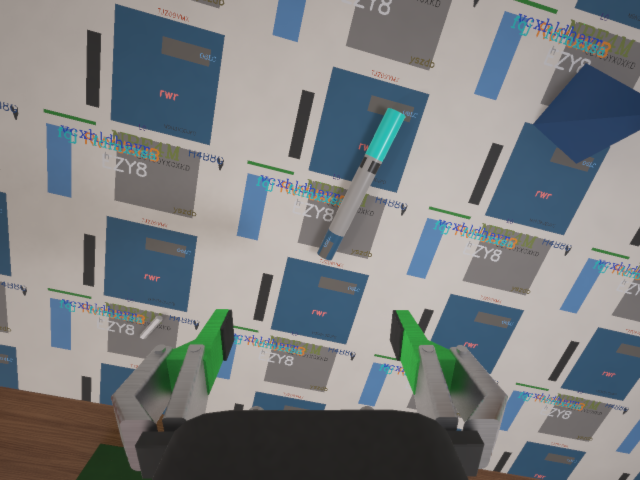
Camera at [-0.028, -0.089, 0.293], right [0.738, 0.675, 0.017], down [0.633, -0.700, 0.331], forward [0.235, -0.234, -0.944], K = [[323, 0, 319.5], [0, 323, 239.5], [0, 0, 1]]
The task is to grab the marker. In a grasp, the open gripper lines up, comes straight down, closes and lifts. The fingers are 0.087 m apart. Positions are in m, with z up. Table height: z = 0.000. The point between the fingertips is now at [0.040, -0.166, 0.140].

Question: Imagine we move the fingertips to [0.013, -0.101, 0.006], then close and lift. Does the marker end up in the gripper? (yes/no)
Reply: yes

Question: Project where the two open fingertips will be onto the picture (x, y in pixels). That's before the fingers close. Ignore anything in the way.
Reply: [289, 170] and [388, 171]

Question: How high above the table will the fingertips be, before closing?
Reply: 0.006 m

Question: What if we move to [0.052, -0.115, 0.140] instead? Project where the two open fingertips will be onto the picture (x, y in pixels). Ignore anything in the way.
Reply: [312, 275] and [476, 276]

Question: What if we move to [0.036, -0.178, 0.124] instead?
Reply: [222, 318] and [366, 318]
